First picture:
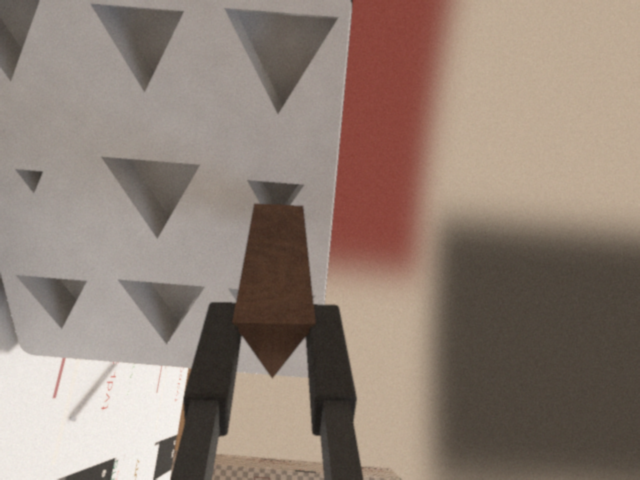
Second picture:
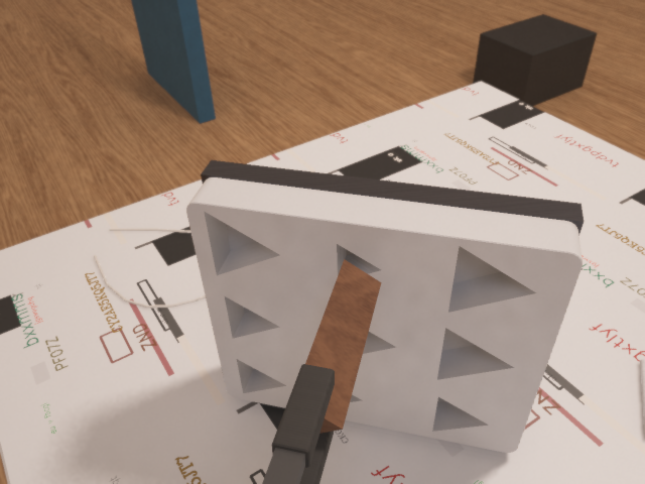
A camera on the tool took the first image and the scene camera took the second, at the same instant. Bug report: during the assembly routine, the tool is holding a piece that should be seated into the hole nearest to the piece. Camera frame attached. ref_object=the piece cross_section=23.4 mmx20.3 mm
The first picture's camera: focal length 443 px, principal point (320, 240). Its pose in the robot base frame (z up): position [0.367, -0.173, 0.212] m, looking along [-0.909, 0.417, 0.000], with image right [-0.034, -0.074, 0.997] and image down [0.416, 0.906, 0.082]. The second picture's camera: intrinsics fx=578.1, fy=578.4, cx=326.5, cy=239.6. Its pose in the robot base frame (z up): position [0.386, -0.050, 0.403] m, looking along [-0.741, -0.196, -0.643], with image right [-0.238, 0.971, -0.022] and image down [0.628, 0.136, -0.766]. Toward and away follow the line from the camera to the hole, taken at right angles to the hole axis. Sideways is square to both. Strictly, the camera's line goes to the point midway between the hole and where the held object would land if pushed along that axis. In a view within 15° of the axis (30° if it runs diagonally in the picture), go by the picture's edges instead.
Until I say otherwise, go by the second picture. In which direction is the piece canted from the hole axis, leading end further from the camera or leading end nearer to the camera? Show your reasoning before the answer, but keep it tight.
If it were straight, the piece would be seen about 45° from end-on
It's seen about 39° from end-on
Its rear end leans 45 - 39 = 6° nearer to the camera, so its leading end points further from the camera
Answer: Further
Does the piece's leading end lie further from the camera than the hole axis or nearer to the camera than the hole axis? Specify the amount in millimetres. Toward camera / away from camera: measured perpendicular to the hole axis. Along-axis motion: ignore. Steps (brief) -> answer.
The second picture: leading end at (356, 278), hole at (351, 265)
The first picture: leading end at (278, 217), hole at (275, 198)
Let g be the gap along the axis, d the offset away from the second picture's camera, and s the offset to the right in the second picture
s ≈ 4.3 mm
In the second picture it looks 5.9 mm out along the axis: 0.69 g + 0.72 d - 0.01 s = 5.9
In the first picture it looks 4.8 mm across the axis (right is positive): -0.99 d + 0.1 s = 4.8
Solving: g = 13.2 mm, d = -4.4 mm
Answer: Nearer, 4.4 mm
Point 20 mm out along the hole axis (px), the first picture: (269, 212)
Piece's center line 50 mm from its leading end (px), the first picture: (276, 267)
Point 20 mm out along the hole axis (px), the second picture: (343, 290)
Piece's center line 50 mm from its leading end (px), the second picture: (334, 344)
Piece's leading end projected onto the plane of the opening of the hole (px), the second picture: (360, 262)
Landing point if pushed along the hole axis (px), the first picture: (281, 208)
